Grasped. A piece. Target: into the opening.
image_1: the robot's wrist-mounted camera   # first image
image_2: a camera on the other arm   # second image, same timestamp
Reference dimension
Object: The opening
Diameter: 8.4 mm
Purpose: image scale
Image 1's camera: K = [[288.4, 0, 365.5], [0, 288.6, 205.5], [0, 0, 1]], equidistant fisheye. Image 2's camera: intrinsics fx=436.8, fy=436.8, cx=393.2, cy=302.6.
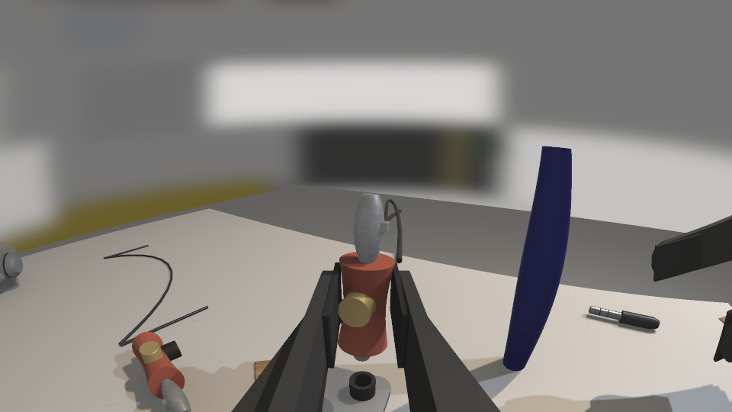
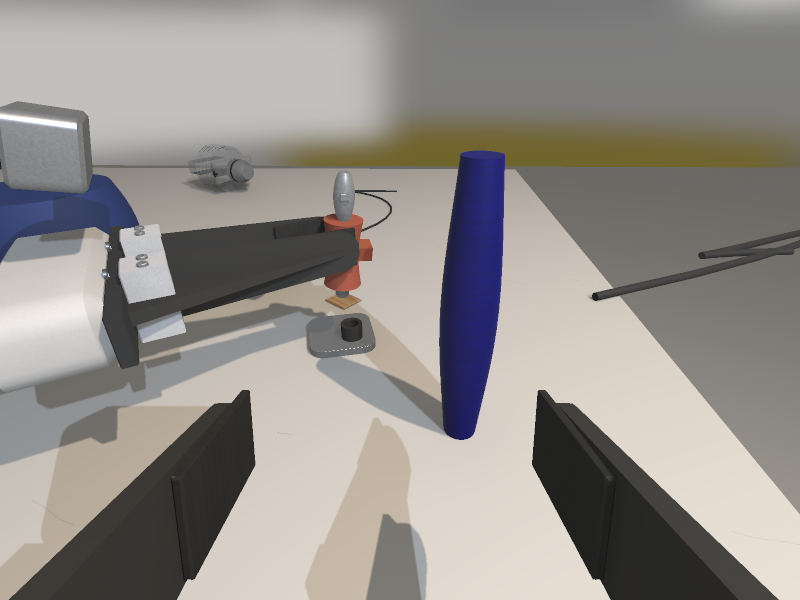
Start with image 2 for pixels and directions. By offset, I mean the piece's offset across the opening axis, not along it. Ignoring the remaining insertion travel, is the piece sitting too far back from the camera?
No.
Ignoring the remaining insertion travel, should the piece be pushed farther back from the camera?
Yes.
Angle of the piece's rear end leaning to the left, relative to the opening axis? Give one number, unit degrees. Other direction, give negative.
-5
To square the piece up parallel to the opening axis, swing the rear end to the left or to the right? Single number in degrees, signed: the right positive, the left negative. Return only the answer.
-5
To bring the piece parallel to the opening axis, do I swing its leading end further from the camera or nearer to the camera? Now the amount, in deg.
nearer, 1°
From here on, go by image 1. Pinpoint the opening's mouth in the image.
(362, 380)
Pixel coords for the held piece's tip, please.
(361, 356)
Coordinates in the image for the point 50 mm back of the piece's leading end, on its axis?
(367, 249)
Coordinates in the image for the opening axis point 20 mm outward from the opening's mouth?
(362, 350)
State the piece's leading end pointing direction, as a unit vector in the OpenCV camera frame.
[-0.05, 0.99, 0.15]
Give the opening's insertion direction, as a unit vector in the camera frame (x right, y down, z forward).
[0.00, 0.98, 0.22]
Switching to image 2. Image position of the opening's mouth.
(351, 323)
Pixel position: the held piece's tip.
(342, 295)
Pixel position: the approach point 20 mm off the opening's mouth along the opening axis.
(349, 293)
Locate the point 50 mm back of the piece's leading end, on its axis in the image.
(343, 211)
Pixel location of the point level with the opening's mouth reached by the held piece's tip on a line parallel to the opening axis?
(344, 324)
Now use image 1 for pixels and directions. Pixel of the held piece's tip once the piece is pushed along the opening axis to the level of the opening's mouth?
(362, 386)
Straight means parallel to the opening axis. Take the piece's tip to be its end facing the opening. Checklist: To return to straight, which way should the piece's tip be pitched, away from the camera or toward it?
The tip should be pitched 4° away from the camera.
